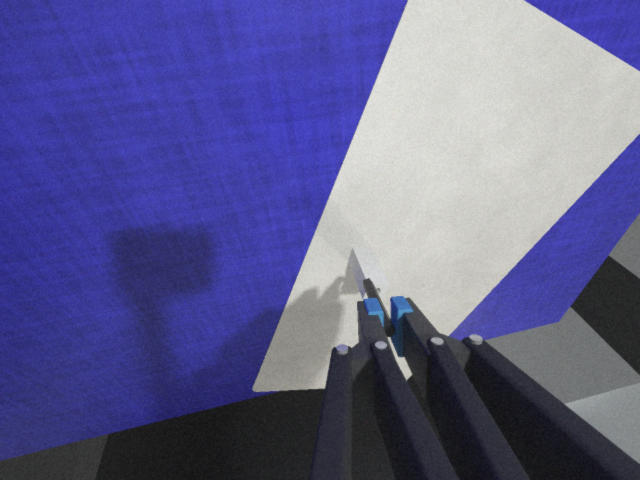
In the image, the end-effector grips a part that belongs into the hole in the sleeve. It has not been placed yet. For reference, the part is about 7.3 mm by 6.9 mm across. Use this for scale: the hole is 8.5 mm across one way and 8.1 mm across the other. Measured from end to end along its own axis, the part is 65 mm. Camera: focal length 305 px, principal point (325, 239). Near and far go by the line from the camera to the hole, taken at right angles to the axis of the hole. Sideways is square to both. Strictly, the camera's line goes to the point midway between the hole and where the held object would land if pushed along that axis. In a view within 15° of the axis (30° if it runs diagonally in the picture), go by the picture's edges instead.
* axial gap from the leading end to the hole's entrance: 4 mm
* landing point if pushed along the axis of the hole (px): (365, 278)
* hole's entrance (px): (375, 292)

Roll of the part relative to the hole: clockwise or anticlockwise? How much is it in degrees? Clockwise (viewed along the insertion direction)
Hard to tell from this view: probably between 2° anticlockwise and 43° anticlockwise. I'd look again from closer, or from another side.

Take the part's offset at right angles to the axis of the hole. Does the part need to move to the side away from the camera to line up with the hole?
Yes

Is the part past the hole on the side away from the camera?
No

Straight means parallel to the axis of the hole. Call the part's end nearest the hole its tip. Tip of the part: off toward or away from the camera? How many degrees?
Away, 28°

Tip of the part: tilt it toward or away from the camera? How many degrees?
Toward, 28°
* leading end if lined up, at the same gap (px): (377, 295)
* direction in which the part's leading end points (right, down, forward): [-0.03, -0.24, 0.97]
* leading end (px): (367, 282)
